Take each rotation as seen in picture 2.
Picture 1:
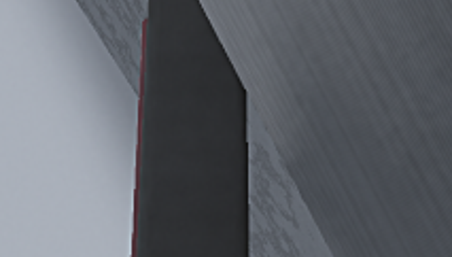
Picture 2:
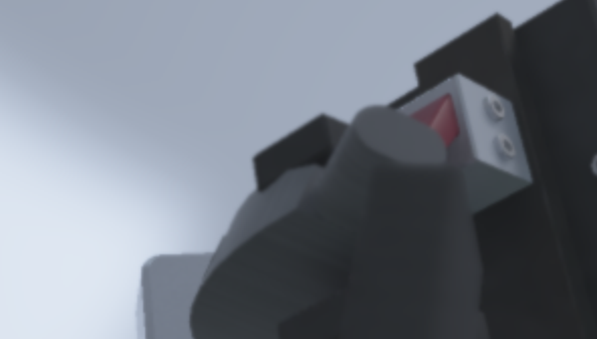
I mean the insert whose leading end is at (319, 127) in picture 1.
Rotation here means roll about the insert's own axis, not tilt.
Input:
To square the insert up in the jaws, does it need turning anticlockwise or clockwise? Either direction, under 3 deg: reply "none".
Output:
Anticlockwise
